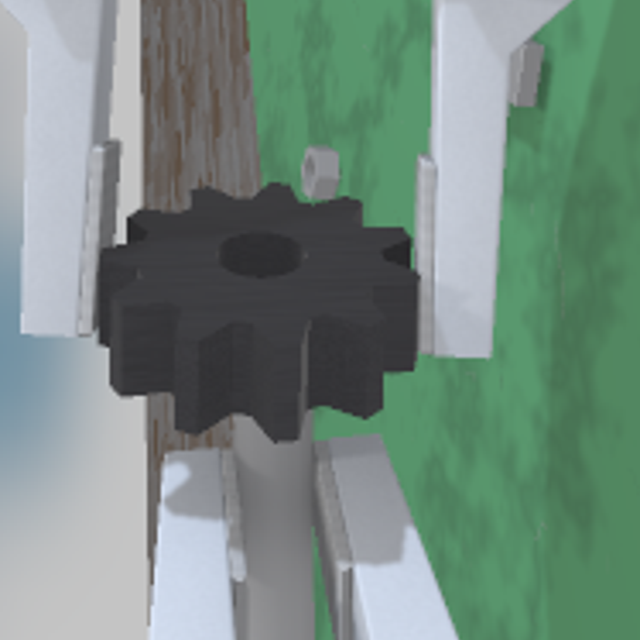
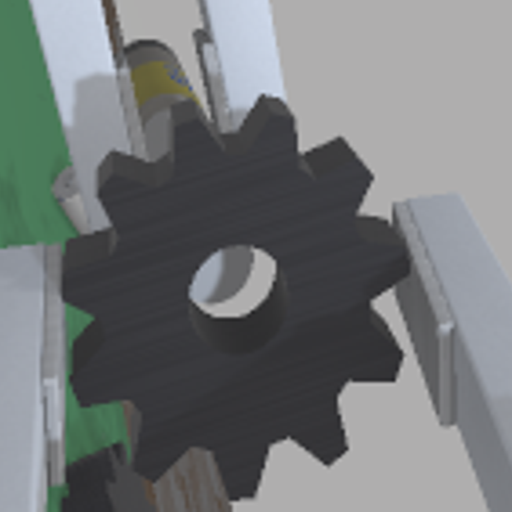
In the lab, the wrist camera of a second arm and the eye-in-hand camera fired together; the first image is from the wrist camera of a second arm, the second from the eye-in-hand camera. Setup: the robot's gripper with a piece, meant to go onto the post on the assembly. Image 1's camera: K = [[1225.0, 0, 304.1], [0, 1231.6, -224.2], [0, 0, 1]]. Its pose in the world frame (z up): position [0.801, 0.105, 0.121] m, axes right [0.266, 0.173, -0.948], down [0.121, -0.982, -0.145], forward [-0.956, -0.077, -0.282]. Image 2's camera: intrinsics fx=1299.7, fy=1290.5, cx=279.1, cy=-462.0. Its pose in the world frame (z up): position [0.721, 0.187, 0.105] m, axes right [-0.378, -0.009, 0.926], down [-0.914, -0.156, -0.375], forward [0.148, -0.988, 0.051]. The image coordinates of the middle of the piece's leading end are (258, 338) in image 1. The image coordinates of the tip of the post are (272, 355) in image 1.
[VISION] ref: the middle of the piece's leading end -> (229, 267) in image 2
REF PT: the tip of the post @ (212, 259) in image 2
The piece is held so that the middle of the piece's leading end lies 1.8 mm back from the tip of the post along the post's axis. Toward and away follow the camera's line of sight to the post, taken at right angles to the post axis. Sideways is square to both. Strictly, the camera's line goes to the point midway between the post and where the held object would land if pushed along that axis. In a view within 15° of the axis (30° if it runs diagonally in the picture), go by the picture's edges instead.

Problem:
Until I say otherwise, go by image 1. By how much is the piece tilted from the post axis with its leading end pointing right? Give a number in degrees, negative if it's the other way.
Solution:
-2
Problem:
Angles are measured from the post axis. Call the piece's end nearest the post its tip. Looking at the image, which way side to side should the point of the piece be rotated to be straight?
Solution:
Right
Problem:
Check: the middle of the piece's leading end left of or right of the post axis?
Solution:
Left
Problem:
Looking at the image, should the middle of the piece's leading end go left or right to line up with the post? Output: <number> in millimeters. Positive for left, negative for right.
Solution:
-2
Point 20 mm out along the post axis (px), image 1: (270, 194)
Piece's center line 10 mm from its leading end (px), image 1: (260, 258)
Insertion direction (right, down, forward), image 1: [0.01, 0.99, 0.13]
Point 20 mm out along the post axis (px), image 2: (236, 321)
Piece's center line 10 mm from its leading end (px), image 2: (238, 298)
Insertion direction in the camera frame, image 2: [-0.16, 0.22, 0.96]
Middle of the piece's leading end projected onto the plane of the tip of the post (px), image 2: (227, 262)
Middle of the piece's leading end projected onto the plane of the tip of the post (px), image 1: (258, 352)
